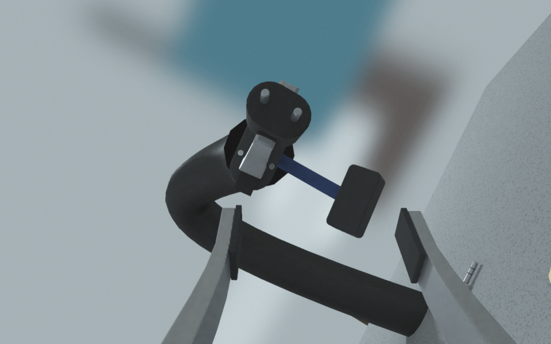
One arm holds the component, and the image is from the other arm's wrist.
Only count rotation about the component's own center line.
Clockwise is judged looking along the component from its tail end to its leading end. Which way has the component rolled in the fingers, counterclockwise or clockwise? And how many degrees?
6.3° counterclockwise
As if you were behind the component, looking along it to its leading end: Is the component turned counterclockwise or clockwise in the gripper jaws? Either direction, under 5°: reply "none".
counterclockwise
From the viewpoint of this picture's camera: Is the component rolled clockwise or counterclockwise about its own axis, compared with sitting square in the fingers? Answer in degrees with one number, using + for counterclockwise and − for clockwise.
-6.3
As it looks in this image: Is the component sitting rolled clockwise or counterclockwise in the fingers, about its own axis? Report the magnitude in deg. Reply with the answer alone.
6.3° clockwise
